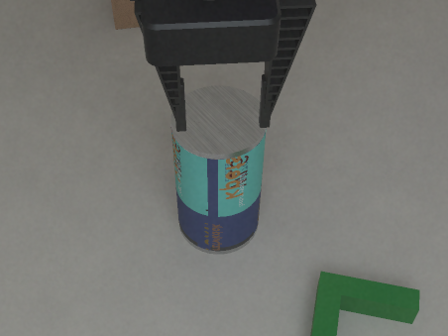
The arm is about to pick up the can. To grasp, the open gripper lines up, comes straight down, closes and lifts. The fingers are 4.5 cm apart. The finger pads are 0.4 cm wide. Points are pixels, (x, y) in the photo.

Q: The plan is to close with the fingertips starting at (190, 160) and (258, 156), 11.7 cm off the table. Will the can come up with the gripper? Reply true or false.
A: false
